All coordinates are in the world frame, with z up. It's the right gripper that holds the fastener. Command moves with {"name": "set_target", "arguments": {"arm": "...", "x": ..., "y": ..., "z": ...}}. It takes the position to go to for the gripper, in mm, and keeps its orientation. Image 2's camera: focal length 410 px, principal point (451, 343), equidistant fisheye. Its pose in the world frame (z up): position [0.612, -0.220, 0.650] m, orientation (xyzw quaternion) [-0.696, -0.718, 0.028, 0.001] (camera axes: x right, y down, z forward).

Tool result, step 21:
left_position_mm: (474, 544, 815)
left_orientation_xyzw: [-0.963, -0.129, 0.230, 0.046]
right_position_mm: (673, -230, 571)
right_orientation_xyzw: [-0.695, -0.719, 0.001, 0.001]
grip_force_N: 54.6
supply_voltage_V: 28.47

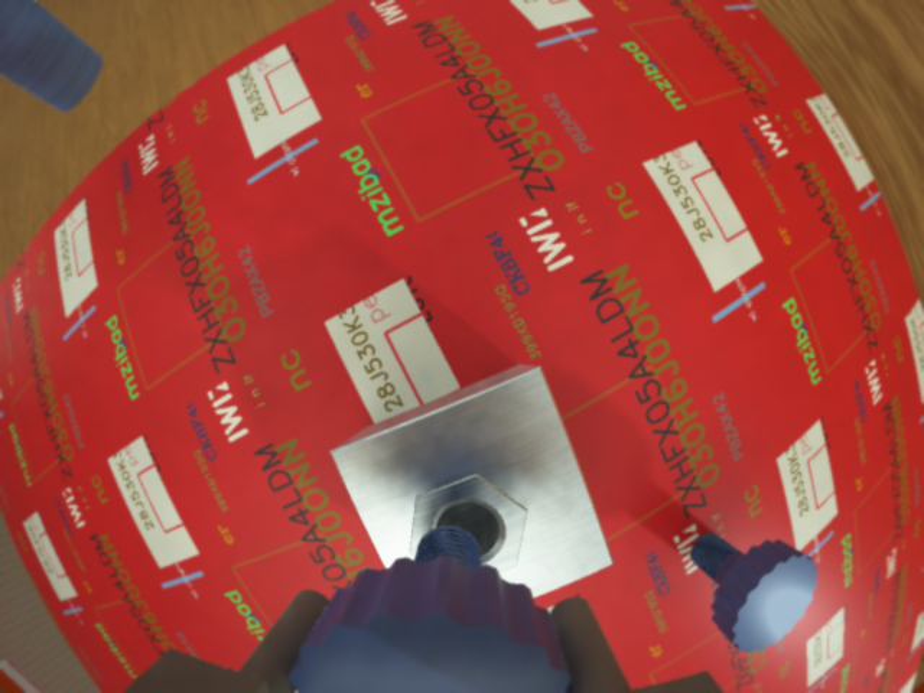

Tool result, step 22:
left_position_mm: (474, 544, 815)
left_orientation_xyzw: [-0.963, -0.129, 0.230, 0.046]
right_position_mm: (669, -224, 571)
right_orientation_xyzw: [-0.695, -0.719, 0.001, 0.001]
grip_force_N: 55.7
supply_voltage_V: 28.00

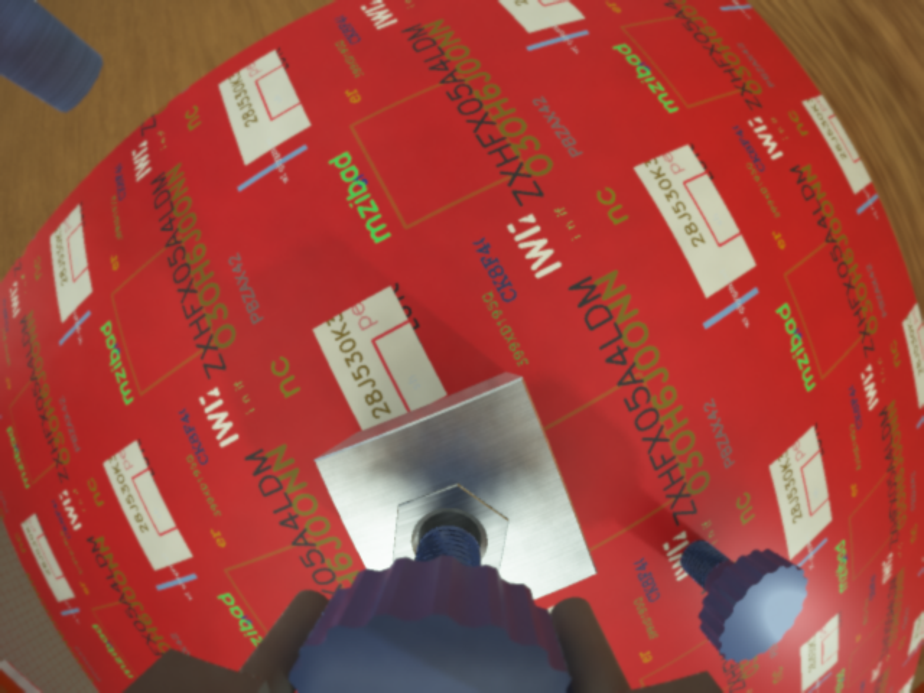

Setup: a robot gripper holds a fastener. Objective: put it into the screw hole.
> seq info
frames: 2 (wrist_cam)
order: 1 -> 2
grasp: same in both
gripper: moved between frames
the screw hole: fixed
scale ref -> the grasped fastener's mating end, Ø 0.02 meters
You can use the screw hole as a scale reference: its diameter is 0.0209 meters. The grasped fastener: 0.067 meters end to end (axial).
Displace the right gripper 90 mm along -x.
{"name": "set_target", "arguments": {"arm": "right", "x": 579, "y": -224, "z": 571}}

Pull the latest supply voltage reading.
28.00 V

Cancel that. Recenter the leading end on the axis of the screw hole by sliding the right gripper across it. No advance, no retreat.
{"name": "set_target", "arguments": {"arm": "right", "x": 669, "y": -224, "z": 571}}
